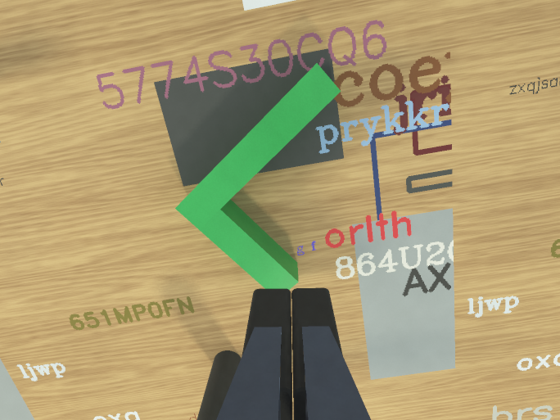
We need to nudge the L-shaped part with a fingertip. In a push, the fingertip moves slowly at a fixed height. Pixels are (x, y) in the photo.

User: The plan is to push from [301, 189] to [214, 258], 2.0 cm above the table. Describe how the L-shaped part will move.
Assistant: It slides, and turns clockwise by about 15° (seen from above).
